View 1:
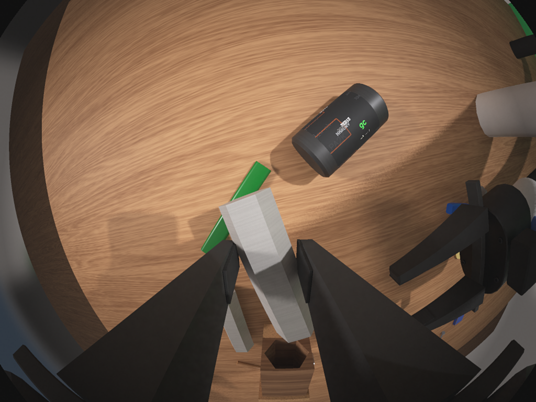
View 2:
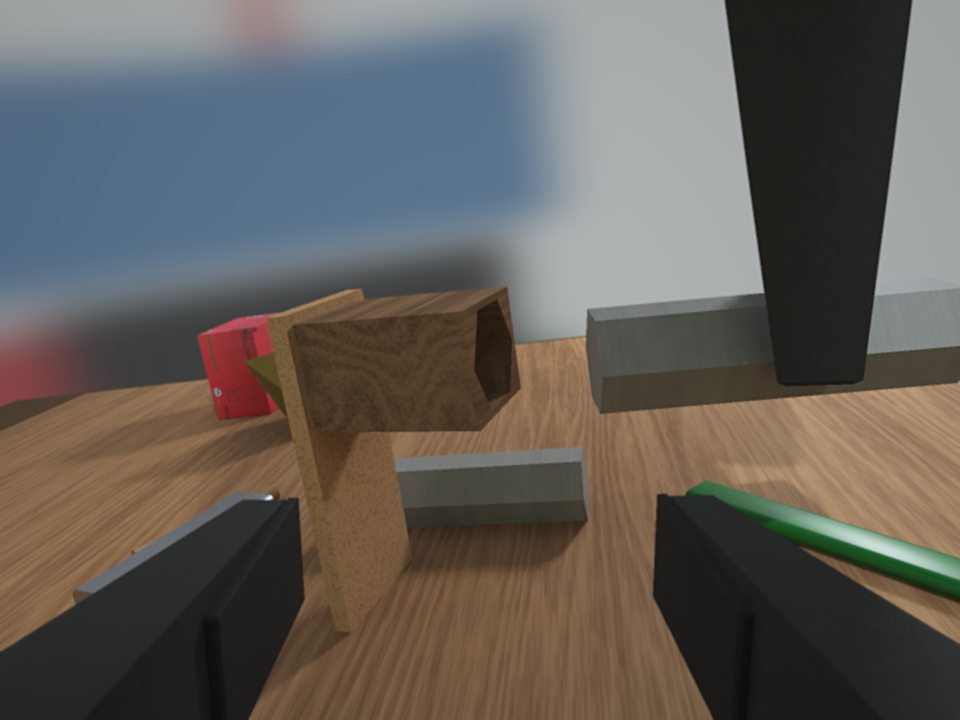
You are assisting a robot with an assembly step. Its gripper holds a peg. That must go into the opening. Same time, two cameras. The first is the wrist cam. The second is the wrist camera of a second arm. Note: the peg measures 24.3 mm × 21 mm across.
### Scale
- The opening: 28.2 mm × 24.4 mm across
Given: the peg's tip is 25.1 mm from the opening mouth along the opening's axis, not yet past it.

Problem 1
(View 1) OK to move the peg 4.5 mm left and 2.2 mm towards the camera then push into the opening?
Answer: Not yet. Swing the peg's rear end 20° right, pivoting on its tip. Turn it 2° clockwise, as seen from its rear end. Then make that move, and push it straight in.
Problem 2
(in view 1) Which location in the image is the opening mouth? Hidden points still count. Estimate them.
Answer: [286, 353]
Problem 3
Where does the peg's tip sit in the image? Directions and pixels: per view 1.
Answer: [297, 326]
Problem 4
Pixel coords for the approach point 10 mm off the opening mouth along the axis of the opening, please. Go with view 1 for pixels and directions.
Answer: [287, 344]
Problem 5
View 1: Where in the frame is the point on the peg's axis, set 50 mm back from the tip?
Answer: [265, 252]
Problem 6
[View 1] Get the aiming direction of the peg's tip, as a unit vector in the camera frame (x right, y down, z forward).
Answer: [0.35, 0.93, 0.11]
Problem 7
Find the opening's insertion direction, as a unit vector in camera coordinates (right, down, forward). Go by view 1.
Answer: [0.01, 0.98, 0.18]
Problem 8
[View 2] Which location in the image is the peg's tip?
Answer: [593, 360]
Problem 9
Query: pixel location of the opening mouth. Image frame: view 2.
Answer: [494, 353]
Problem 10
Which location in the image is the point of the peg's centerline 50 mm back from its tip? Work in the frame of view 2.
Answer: [819, 340]
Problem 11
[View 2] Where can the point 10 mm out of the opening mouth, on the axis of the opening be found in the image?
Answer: [534, 351]
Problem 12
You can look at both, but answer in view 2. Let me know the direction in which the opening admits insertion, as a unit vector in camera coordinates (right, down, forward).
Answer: [-0.93, 0.05, 0.37]
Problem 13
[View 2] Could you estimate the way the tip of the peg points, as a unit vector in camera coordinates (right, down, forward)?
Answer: [-1.00, 0.09, 0.03]
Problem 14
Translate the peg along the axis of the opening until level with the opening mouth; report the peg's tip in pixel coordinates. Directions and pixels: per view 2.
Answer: [489, 365]
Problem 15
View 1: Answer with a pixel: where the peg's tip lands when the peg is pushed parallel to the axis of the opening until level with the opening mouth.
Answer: [294, 351]
